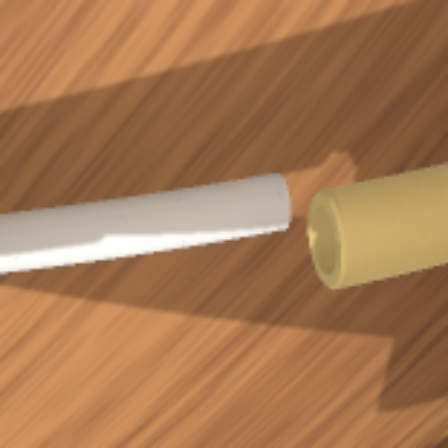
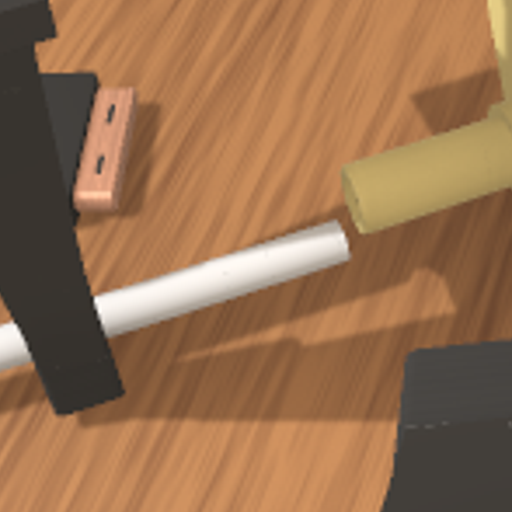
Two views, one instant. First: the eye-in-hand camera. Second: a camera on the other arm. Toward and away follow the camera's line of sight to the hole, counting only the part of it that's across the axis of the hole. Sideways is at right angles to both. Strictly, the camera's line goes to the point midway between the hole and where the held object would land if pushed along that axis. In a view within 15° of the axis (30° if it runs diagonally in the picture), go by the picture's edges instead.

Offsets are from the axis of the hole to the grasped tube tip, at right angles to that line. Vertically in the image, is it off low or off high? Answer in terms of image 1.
High

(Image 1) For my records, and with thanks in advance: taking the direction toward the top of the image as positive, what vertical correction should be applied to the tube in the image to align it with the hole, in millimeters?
-6 mm

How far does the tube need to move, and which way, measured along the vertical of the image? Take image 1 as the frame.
6 mm toward the bottom

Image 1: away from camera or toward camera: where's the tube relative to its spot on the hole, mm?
away from camera, 7 mm

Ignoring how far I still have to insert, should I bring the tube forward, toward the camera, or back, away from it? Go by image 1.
I should bring it forward.
